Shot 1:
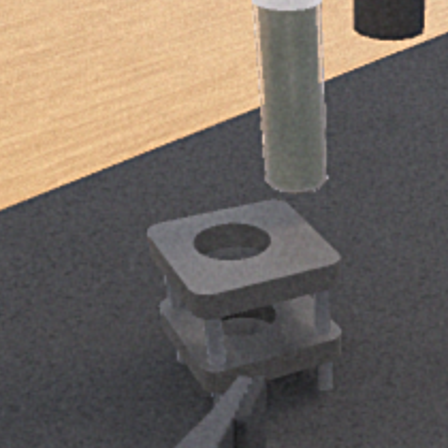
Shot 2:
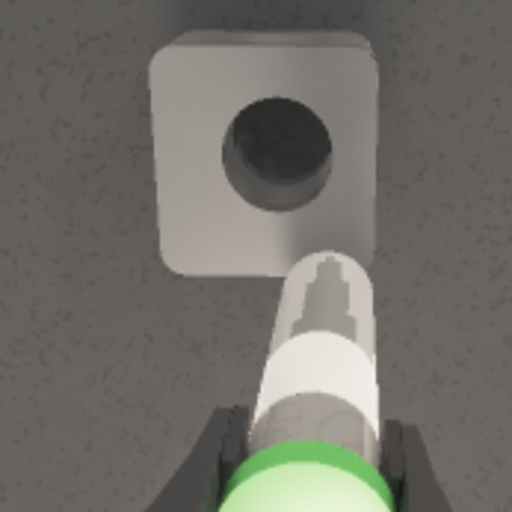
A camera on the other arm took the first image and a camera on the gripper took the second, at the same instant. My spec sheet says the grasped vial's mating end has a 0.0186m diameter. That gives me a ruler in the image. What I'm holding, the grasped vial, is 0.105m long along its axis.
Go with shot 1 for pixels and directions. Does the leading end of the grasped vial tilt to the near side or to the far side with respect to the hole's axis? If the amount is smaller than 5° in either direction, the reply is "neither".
neither
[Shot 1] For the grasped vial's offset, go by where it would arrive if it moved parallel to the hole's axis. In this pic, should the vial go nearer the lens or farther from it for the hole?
Nearer
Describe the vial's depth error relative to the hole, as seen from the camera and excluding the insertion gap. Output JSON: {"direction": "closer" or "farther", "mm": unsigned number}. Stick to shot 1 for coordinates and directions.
{"direction": "farther", "mm": 19.4}
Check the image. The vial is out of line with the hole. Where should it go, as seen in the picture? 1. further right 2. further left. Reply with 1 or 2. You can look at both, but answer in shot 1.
2
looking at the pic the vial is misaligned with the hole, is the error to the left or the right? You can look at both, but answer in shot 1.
to the right
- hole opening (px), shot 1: (232, 241)
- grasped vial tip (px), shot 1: (296, 181)
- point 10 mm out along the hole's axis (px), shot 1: (229, 209)
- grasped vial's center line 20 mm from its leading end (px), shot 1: (293, 116)
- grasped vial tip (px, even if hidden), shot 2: (327, 295)
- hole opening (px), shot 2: (277, 156)
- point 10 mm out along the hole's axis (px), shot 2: (274, 166)
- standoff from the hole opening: 9.1 mm
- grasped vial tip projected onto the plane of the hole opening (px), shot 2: (328, 282)
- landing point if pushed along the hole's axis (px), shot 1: (297, 208)
